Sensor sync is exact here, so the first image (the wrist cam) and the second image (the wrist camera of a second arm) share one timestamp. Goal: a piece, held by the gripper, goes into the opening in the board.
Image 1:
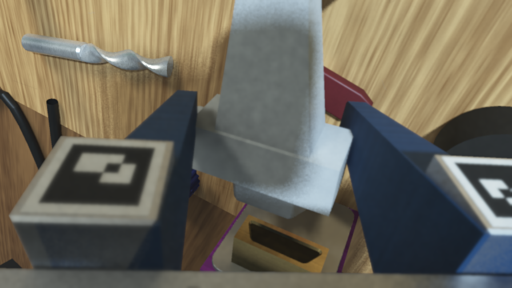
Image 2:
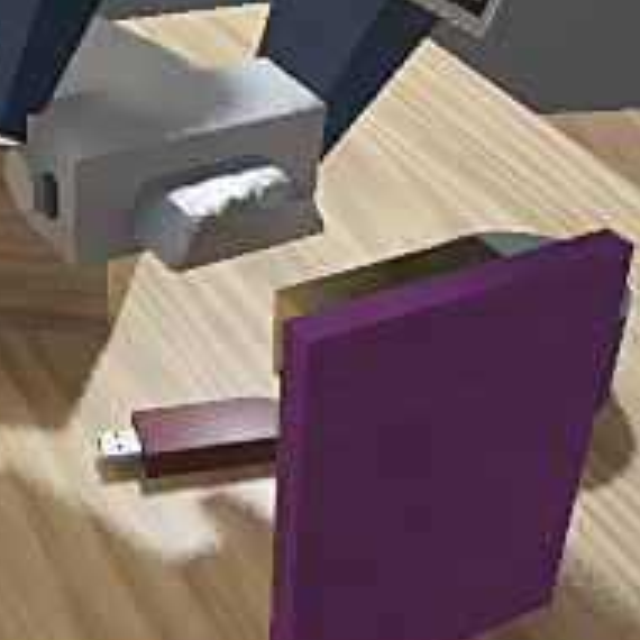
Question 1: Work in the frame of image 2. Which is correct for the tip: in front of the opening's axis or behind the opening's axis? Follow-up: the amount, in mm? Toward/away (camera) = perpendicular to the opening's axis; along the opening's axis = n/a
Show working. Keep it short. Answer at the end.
Image 2: tip at [255, 232], opening at [374, 302]
Image 1: tip at [266, 202], opening at [281, 242]
Let g be the gap along the axis, d the offset away from image 2's camera, and s the offset downward in image 2
s ≈ 3.0 mm
In image 2 it looks 20.0 mm out along the axis: 0.72 g - 0.69 d + 0.01 s = 20.0
In image 1 it looks 11.5 mm out along the axis: 0.63 g + 0.42 d + 0.65 s = 11.5
Solving: g = 20.3 mm, d = -7.7 mm
Answer: 7.7 mm in front
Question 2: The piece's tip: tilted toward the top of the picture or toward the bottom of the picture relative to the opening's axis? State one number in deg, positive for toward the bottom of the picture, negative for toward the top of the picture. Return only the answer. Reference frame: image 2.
+2
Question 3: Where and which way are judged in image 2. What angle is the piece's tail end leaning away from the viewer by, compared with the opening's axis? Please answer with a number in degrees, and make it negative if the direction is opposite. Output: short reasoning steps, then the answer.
Tip at [255, 232]
50 mm back along its center line: [90, 85]
If it were straight, that would be at [104, 107]
The difference has a component of 25.3 px toward the viewer
At about 5.34 px/mm, that's 25.3 / 5.34 = 4.7 mm
Its tail end leans asin(4.7 / 50) = 5° that way, so its tip points away from the viewer
Answer: -5
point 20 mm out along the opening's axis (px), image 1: [290, 205]
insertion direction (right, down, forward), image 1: [-0.10, 0.80, 0.60]
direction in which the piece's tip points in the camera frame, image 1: [-0.02, 0.76, 0.64]
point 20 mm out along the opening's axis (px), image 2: [299, 241]
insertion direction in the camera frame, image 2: [0.53, 0.59, -0.60]
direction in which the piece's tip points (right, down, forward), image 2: [0.56, 0.64, -0.52]
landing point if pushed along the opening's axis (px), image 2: [330, 295]
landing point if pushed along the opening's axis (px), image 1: [259, 240]
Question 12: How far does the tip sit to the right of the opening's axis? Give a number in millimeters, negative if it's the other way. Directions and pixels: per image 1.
-8.2
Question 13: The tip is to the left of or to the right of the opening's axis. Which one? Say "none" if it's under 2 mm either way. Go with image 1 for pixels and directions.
left
